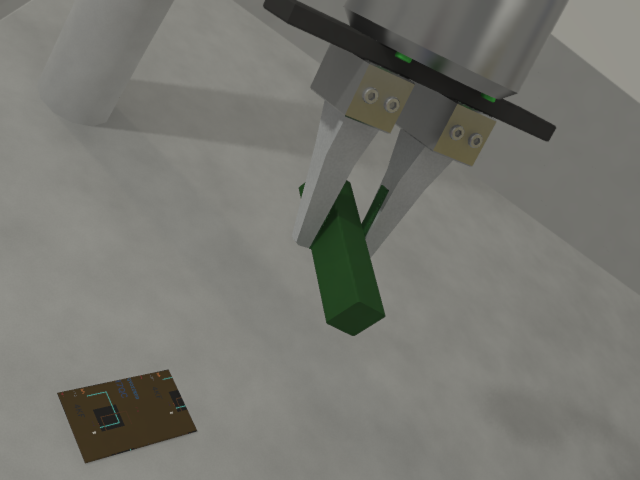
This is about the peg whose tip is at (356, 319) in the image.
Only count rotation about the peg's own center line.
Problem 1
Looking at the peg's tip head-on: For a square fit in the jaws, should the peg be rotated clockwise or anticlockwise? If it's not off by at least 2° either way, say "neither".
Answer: Anticlockwise
